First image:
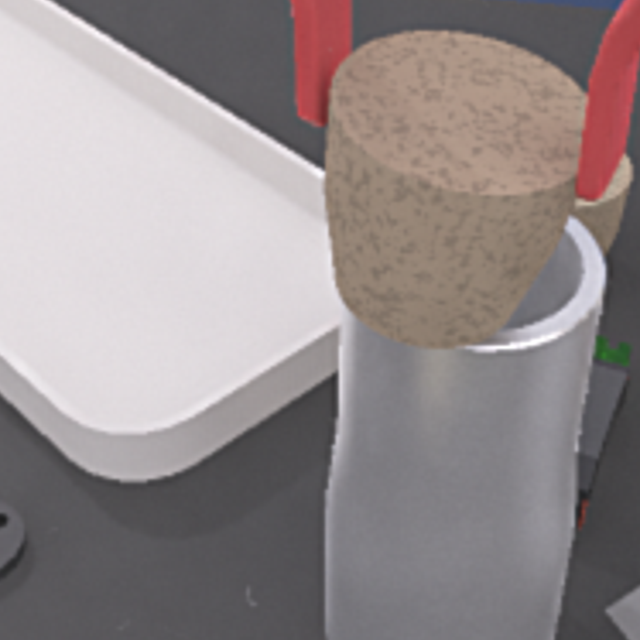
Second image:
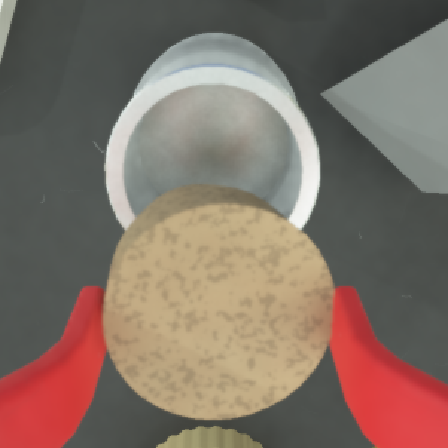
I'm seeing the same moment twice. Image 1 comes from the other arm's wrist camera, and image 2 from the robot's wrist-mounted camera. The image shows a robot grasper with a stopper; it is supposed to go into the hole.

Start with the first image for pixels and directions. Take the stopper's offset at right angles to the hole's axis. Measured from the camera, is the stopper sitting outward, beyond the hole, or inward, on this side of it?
Inward

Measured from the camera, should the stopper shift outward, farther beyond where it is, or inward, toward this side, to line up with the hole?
Outward

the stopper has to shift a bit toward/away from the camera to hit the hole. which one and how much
away, 12 mm

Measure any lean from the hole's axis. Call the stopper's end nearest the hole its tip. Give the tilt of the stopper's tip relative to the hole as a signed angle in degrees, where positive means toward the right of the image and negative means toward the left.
-7.0°

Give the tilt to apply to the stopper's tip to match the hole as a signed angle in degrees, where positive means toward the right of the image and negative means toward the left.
+7.0°

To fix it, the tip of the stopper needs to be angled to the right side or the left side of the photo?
It needs to be angled to the right side.

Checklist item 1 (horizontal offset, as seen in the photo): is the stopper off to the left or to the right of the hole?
Left

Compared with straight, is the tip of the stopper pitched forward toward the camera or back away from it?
The tip is pitched back away from the camera.

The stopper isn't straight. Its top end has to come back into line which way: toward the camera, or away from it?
away
